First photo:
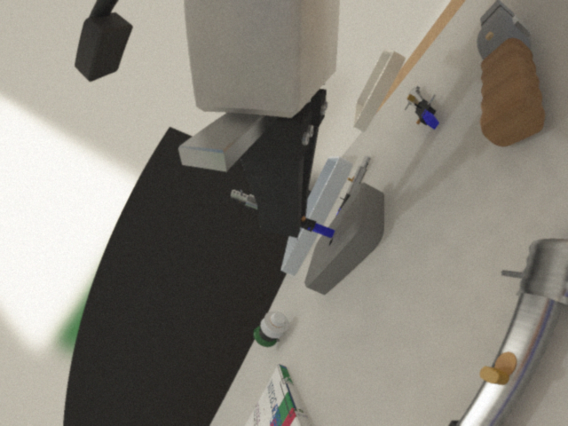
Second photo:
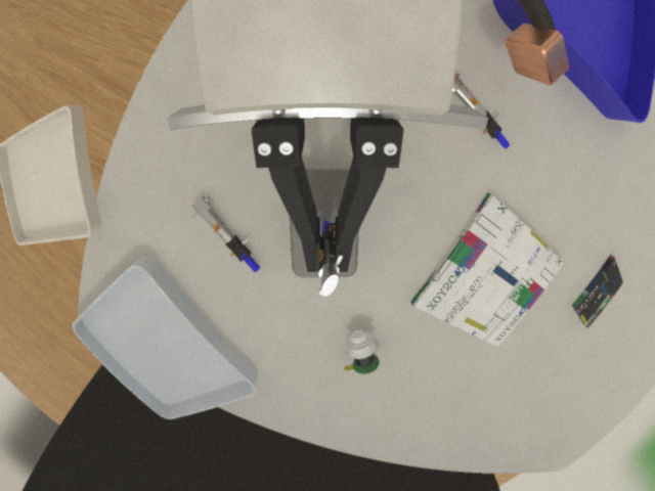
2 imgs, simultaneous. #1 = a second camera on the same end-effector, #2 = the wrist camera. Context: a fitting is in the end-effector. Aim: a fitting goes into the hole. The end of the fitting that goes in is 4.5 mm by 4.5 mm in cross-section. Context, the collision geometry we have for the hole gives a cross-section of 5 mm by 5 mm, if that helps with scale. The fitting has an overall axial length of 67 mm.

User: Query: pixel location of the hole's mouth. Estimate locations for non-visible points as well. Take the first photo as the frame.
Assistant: [330, 242]

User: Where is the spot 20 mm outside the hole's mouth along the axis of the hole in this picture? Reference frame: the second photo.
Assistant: [334, 237]

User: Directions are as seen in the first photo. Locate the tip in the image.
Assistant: [333, 234]

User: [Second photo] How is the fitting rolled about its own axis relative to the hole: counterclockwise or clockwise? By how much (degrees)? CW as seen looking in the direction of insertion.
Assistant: Unclear from this view: probably between 49 deg clockwise and 13 deg clockwise. A closer look or another angle would help.

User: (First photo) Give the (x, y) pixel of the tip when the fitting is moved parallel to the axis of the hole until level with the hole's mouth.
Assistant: [333, 234]

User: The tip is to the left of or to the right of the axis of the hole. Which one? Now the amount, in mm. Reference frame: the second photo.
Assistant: 5 mm left

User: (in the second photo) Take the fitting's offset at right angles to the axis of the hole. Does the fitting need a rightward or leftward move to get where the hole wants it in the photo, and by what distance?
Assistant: Rightward, 5 mm

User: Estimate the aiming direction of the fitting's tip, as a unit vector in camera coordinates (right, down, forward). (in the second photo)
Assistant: [-0.03, -0.46, 0.89]

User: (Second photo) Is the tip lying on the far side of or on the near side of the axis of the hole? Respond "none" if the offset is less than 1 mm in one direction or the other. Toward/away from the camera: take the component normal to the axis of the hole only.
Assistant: Near side

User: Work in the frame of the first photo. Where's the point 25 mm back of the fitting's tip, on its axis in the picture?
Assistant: [295, 219]

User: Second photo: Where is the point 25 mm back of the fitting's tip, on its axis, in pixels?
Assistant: [327, 241]

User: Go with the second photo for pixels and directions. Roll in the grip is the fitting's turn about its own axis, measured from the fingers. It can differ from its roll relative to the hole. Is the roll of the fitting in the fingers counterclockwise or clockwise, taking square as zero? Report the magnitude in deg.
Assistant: Hard to tell from this view: probably between 32 deg clockwise and 4 deg counterclockwise. A closer look or another angle would help.

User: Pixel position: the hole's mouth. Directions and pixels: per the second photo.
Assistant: [333, 226]

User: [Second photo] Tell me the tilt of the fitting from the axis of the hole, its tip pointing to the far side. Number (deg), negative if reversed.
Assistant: -5

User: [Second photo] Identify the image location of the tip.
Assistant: [326, 223]

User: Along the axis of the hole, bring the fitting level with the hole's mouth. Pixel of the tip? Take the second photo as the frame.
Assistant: [326, 223]

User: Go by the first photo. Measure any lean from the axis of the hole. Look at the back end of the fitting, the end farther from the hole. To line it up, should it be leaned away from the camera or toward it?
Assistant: Toward it

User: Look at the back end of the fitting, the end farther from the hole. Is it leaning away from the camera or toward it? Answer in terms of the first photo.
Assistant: Away

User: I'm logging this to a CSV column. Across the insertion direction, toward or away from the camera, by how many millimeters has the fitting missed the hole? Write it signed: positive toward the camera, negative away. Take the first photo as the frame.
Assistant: -2

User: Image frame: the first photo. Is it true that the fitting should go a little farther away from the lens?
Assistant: No

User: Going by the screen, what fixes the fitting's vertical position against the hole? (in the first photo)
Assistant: Bring it lower

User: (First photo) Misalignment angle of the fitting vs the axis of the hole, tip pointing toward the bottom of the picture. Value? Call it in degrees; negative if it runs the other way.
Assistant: -4

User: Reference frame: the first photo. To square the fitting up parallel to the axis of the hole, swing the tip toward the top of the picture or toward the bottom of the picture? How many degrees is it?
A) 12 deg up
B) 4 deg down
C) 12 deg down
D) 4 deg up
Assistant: B
